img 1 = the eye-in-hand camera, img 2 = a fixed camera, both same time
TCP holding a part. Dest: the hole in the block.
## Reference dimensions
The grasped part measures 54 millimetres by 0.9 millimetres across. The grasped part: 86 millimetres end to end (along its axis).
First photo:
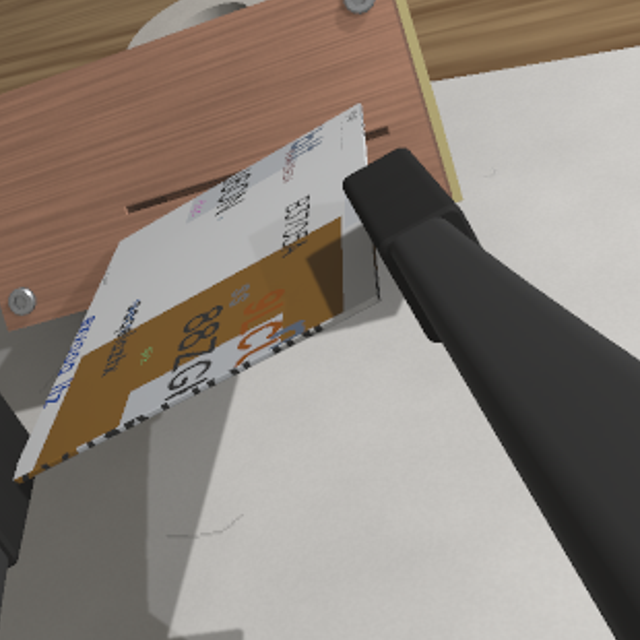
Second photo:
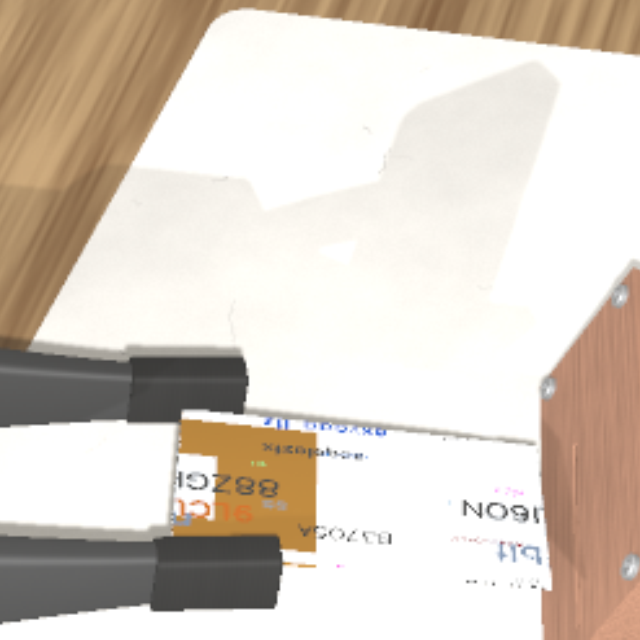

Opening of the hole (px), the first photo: (252, 172)
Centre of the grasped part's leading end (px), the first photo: (235, 176)
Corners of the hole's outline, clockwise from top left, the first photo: (130, 206), (381, 128), (383, 135), (132, 212)
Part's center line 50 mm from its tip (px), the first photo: (210, 281)
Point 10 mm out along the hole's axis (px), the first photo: (243, 174)
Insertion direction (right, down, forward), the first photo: [0.28, -0.13, 0.95]
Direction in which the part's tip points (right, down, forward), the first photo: [0.17, -0.39, 0.91]
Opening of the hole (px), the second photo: (576, 532)
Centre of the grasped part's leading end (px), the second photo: (544, 515)
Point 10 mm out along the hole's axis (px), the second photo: (539, 519)
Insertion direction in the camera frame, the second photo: [0.86, 0.36, 0.37]
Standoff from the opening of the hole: 9 mm
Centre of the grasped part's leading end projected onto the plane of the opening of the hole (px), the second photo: (576, 526)
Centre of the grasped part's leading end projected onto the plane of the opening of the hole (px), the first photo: (243, 174)
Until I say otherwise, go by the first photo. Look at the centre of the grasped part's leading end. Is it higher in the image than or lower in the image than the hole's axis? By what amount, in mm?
0 mm
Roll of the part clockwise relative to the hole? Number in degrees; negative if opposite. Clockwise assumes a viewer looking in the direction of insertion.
-13
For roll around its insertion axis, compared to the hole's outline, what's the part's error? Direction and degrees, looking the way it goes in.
Counterclockwise 13°
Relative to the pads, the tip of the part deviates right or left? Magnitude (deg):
Right, 9°
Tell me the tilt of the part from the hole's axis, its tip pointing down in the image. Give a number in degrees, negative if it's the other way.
-15
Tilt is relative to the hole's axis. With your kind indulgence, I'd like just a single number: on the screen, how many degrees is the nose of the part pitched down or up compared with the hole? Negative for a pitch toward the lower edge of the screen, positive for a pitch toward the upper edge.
+15°
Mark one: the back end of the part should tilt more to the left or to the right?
left
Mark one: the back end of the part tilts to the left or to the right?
right
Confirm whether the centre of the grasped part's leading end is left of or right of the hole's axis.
Left
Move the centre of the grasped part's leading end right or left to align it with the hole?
Right
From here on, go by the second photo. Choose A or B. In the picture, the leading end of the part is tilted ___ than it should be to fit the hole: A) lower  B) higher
B
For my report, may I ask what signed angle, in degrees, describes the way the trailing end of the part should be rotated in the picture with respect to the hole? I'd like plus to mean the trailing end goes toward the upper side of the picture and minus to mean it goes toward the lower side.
+12°
